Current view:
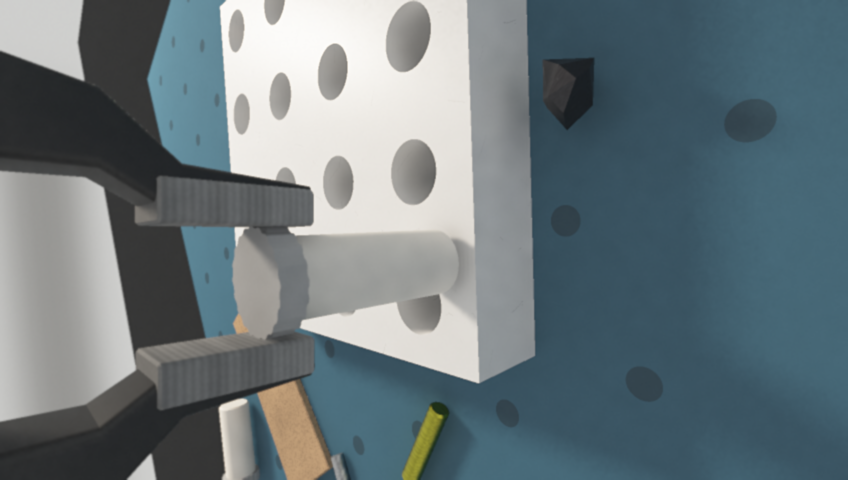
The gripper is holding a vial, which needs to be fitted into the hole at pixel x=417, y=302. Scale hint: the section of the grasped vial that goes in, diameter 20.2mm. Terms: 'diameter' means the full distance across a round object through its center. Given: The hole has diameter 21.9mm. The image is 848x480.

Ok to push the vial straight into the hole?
No. Shift the vial 12 mm down in the image and 15 mm farther from the camera. Then guide it straight in.
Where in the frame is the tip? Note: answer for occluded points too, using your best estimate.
[436, 261]
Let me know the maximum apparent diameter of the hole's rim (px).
65 px
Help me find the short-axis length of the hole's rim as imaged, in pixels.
44 px
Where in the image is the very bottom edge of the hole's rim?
[424, 334]
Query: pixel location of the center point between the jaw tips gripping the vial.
[295, 279]
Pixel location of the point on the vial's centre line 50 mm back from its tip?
[287, 279]
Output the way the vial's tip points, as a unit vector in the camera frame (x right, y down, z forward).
[0.72, -0.05, 0.69]
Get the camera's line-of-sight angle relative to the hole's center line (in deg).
47°
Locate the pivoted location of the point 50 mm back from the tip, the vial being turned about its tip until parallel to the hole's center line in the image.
[289, 284]
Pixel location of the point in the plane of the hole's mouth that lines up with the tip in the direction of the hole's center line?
[441, 260]
